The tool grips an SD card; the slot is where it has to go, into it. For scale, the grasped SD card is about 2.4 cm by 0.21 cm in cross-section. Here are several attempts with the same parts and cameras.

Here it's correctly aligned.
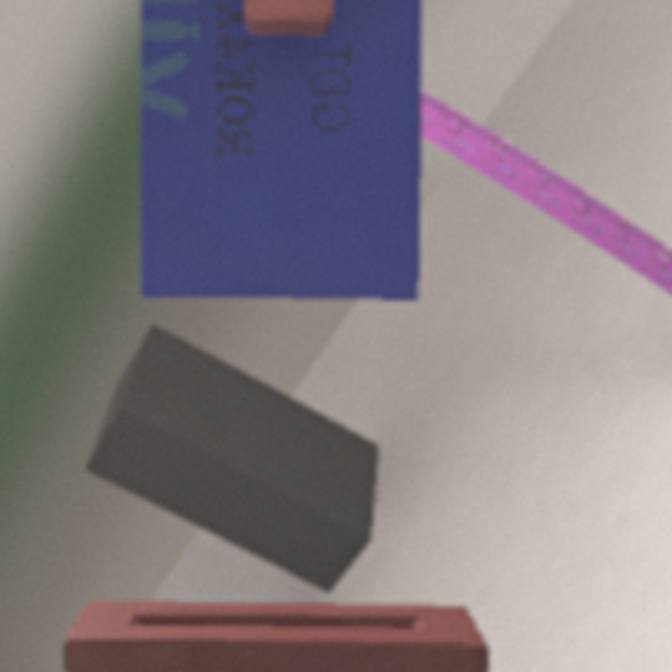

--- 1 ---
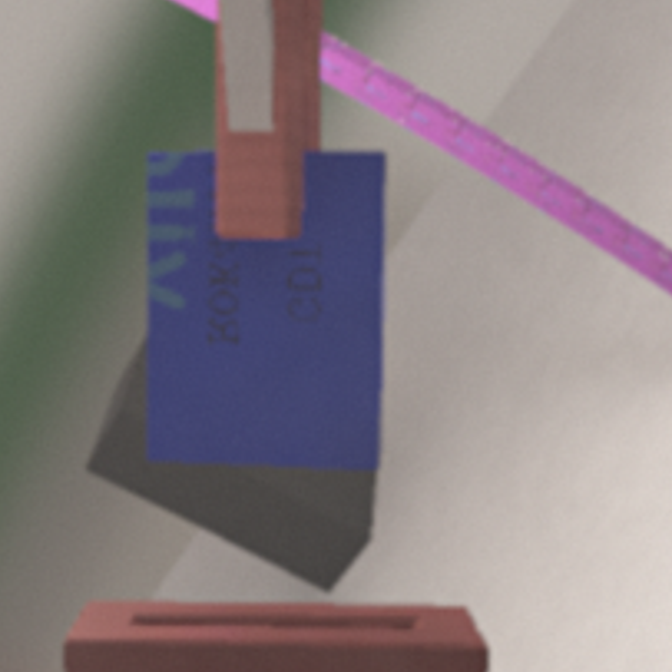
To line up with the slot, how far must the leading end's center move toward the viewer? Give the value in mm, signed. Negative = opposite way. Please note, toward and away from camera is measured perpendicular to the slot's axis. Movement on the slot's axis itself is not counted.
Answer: 19.2
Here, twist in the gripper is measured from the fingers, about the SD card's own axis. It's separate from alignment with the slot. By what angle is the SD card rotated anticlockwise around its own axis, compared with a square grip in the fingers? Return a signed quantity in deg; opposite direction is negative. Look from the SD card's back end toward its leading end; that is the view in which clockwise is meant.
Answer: 0
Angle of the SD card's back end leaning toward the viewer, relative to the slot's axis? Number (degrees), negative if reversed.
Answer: 0
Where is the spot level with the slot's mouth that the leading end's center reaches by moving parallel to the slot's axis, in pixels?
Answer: (262, 575)

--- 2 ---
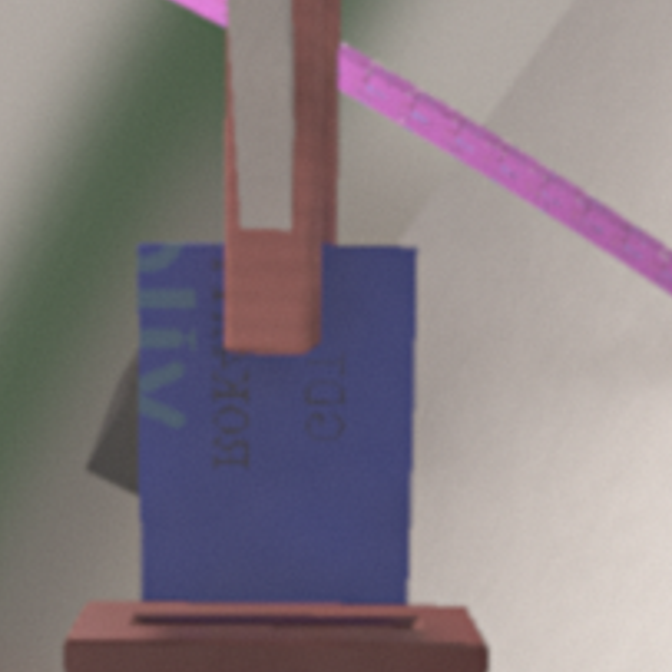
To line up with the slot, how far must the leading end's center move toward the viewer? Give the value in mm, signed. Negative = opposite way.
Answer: -0.4
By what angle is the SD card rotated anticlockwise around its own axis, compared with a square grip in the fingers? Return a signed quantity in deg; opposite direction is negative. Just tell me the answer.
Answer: 9
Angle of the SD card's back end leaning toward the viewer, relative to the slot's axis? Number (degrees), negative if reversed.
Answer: 0
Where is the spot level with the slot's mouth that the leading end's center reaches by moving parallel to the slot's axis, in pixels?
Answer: (274, 621)

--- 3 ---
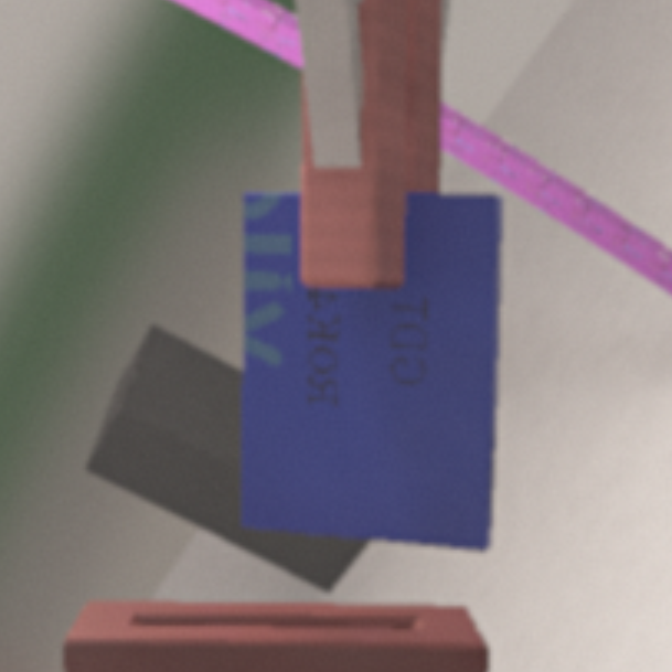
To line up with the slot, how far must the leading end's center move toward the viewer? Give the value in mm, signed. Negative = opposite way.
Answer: 5.5
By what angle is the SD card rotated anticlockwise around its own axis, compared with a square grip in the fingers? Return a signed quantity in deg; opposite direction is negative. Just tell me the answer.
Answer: 0
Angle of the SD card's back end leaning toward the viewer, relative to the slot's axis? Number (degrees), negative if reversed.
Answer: 2
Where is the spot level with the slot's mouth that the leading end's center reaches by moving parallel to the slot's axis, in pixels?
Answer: (362, 608)

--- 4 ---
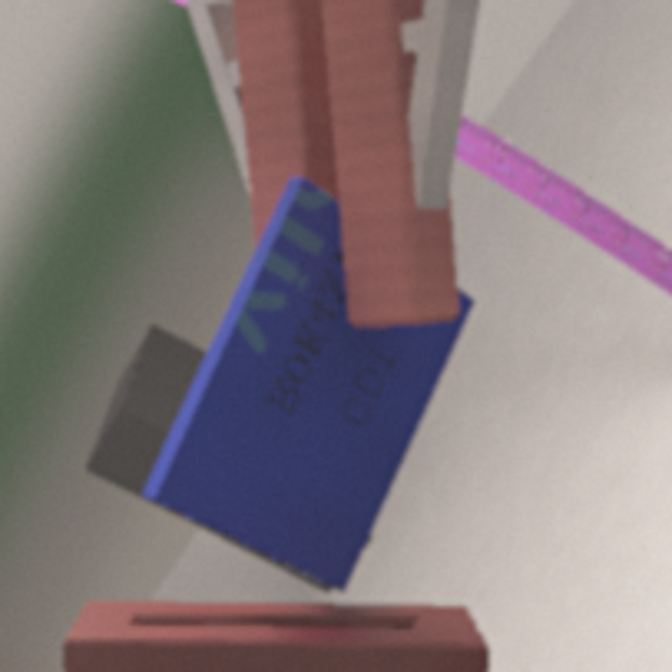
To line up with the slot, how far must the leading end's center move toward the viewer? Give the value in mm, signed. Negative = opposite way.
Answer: 3.2
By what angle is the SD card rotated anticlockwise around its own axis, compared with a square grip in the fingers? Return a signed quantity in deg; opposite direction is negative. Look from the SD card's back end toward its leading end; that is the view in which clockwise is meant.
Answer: -6
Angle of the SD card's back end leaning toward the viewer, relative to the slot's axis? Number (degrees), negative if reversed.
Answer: -14
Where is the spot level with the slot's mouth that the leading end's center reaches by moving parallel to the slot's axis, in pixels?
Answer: (247, 611)

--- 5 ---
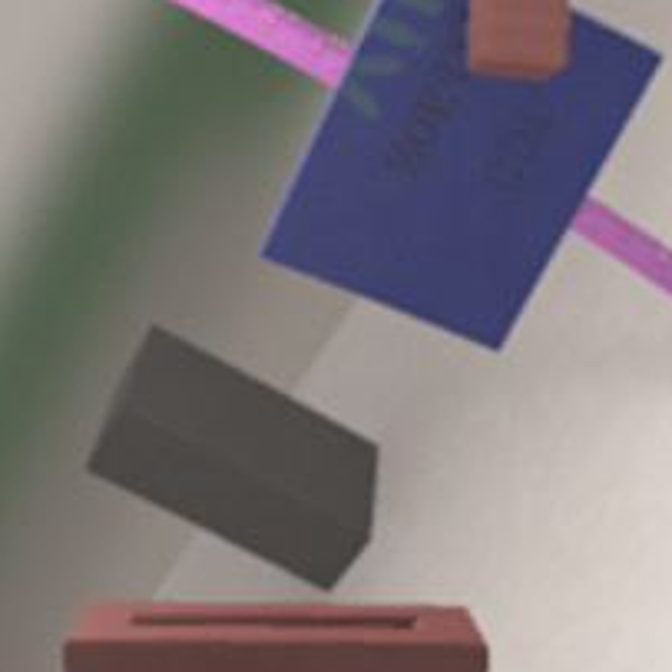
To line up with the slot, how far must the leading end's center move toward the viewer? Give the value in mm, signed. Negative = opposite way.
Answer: 6.3
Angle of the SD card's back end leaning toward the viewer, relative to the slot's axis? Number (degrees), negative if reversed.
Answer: 21
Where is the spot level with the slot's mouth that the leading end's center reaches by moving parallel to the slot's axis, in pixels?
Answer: (374, 606)

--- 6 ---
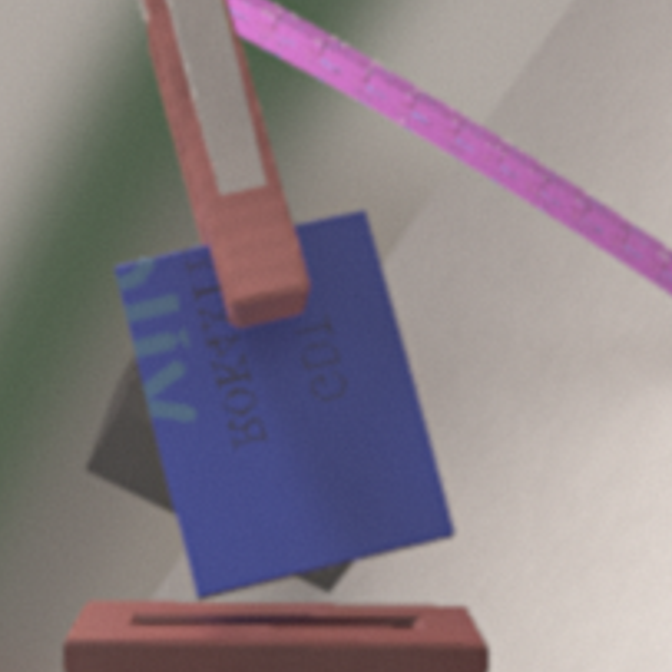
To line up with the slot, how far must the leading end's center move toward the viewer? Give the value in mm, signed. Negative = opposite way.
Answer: 0.2
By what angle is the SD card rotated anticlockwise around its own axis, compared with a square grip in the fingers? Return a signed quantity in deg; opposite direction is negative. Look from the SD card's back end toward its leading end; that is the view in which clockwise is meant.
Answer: 0
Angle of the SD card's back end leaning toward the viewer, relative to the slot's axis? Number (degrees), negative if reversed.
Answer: -17
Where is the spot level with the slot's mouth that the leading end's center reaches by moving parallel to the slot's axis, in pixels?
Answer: (326, 620)

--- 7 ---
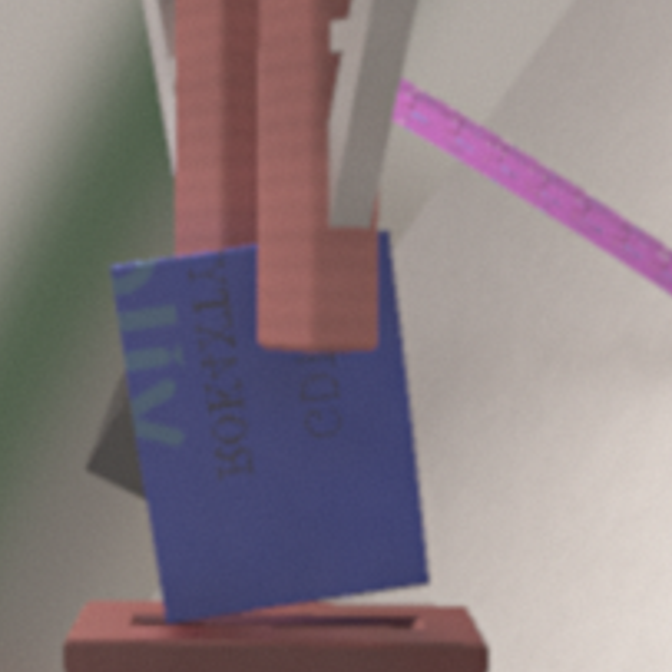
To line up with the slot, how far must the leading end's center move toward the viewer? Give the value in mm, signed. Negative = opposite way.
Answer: -0.6
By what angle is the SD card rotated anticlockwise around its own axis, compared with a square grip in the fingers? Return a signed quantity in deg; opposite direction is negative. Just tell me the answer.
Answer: -31
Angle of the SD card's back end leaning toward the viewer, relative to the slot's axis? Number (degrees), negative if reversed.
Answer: 2
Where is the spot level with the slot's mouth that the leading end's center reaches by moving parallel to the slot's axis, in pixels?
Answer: (297, 622)
